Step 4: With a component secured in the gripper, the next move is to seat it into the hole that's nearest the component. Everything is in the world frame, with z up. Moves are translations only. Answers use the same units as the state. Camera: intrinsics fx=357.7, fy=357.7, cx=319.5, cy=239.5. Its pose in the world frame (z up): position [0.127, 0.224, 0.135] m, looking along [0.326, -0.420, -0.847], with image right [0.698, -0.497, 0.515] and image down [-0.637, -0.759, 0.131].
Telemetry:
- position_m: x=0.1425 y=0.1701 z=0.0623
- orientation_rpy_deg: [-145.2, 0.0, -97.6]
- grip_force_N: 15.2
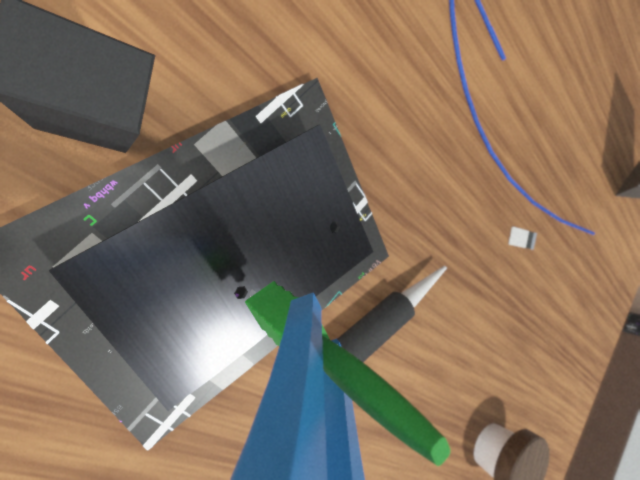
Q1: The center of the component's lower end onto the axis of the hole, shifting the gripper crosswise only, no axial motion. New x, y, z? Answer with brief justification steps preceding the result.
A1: Now at x=0.1425 y=0.1701 z=0.0623
Move by x=-0.0025 y=0.0002 z=0.0000
x: 0.1425 - 0.0025 = 0.1400
y: 0.1701 + 0.0002 = 0.1703
z: 0.0623 + 0.0000 = 0.0623
Final answer: x=0.1400 y=0.1703 z=0.0623
